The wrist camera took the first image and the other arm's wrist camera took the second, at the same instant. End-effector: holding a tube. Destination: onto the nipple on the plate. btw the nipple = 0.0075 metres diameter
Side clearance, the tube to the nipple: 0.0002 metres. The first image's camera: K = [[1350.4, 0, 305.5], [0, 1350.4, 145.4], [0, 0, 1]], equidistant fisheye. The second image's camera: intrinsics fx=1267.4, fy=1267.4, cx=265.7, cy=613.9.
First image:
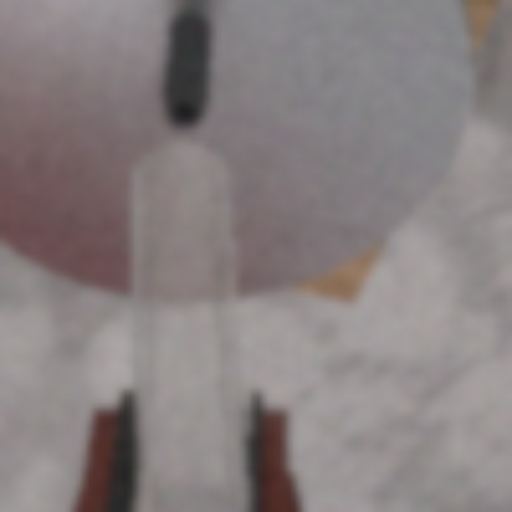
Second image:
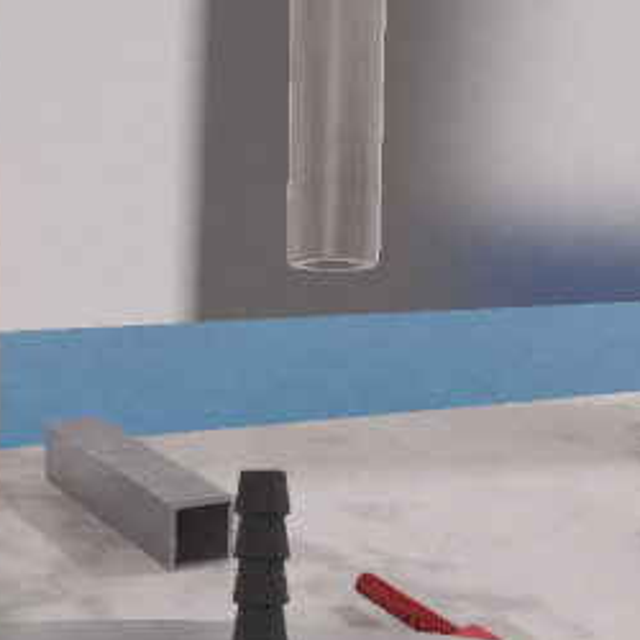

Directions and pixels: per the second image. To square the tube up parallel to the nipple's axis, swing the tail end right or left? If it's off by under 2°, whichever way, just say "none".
none
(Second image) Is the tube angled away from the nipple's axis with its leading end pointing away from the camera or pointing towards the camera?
away
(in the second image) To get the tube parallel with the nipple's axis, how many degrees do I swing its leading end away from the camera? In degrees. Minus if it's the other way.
-4
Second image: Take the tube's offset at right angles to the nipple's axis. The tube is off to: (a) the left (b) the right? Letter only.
b
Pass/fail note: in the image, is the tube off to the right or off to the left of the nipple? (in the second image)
Off to the right
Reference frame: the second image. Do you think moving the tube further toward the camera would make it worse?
No
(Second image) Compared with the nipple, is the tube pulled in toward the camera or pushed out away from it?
Pushed out
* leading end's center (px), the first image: [180, 176]
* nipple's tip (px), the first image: [184, 113]
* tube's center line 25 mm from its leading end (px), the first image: [185, 316]
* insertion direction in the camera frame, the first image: [-0.03, -0.59, 0.80]
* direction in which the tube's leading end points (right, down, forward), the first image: [-0.09, -0.62, 0.78]
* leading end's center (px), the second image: [333, 265]
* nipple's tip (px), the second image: [263, 470]
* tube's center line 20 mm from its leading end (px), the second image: [336, 102]
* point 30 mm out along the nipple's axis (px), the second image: [267, 232]
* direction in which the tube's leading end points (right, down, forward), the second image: [-0.01, 0.99, 0.14]
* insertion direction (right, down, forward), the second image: [-0.02, 1.00, 0.07]
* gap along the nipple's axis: 26.6 mm
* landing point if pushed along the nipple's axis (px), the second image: [328, 472]
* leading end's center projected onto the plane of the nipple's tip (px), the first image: [188, 62]
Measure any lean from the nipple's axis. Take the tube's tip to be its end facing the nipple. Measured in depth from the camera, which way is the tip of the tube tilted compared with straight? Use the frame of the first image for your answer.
Toward the camera
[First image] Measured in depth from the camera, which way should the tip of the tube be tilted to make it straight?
Away from the camera
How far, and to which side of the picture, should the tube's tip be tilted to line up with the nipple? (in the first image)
4° to the right
